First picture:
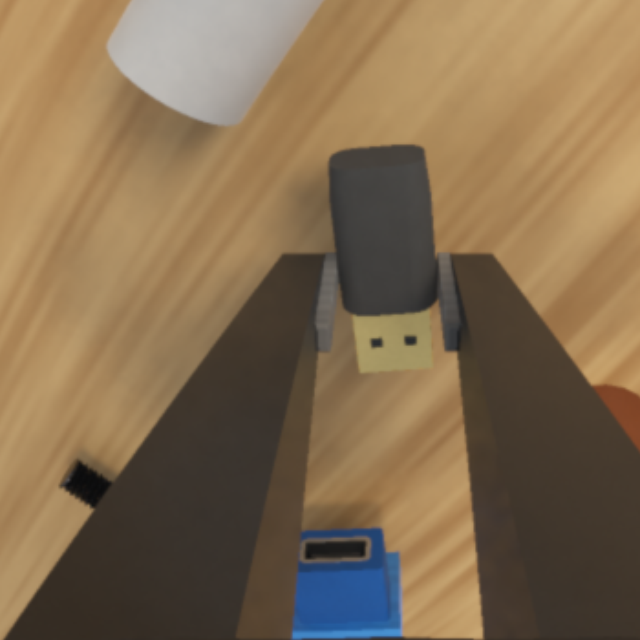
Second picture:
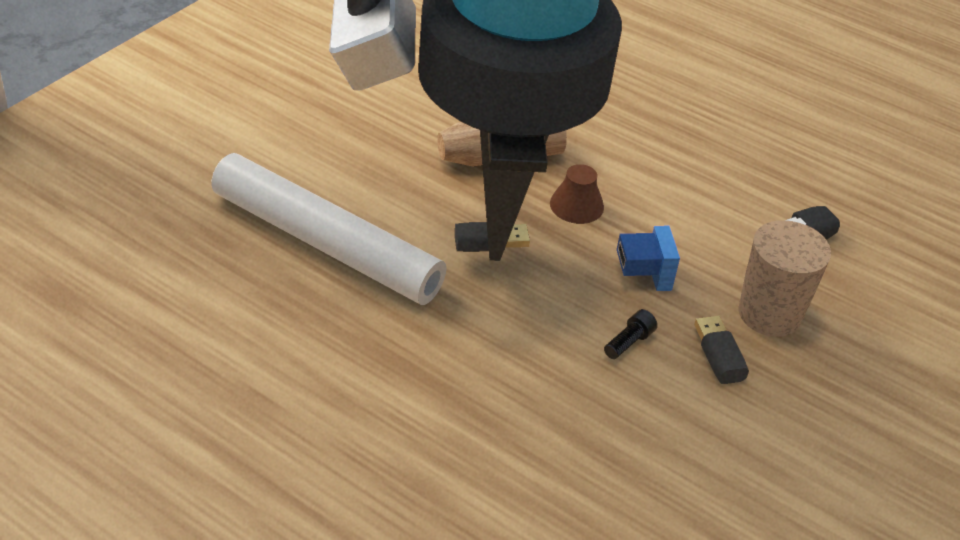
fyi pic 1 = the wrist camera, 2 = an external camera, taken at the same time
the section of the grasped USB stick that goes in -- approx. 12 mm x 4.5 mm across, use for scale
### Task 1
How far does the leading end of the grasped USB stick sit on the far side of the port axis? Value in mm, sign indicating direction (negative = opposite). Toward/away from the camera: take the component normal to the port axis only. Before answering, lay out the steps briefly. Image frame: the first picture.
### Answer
The first picture: tip at (396, 363), port at (335, 549)
The second picture: tip at (528, 235), port at (621, 254)
Let g be the gap along the axis, d the offset away from the first picture's camera, and s the offset to the right in the first picture
s ≈ 15.3 mm
In the first picture it looks 27.6 mm out along the axis: 0.68 g + 0.73 d - 0.05 s = 27.6
In the second picture it looks 45.0 mm out along the axis: 0.97 g + 0.15 d + 0.19 s = 45.0
Solving: g = 43.7 mm, d = -1.8 mm
So: -1.8

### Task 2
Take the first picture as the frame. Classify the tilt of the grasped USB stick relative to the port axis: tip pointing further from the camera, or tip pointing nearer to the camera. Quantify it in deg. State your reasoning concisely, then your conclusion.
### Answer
Tip at (396, 363)
30 mm back along its center line: (380, 190)
If it were straight, that would be at (380, 190)
The difference has a component of 0.0 px further from the camera
At about 2.49 px/mm, that's 0.0 / 2.49 = 0.0 mm
Its tail end leans asin(0.0 / 30) = 0° that way
So: 0°

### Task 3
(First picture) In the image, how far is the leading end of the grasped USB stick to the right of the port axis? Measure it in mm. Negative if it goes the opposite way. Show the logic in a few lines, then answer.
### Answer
Tip at (396, 363), port at (335, 549)
Gap along the axis ≈ 43.6 mm
Pushed straight in, it lands at (413, 546)
Its miss has a component of 78.0 px to the right
Scale that way ≈ 5.1 px/mm
Offset = 78.0 / 5.1 = 15.3 mm
So: 15.3

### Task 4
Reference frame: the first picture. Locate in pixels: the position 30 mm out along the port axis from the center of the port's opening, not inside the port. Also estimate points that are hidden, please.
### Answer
(313, 434)

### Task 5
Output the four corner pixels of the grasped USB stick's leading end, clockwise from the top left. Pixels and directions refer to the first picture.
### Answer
(359, 358), (432, 353), (434, 369), (359, 374)

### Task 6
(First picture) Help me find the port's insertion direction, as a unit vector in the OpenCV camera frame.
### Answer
[0.08, 0.89, 0.44]

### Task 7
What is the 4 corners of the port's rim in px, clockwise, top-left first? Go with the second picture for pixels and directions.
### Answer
(620, 242), (625, 260), (623, 267), (618, 249)

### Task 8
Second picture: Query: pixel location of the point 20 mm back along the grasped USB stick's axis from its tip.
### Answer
(487, 236)

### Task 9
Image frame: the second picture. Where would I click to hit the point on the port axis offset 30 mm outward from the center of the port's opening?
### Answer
(560, 256)

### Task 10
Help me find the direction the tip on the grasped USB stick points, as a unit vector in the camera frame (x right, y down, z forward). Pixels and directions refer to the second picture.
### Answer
[0.99, -0.03, 0.13]

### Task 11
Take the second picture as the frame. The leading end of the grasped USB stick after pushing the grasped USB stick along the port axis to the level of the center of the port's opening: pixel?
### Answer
(615, 233)
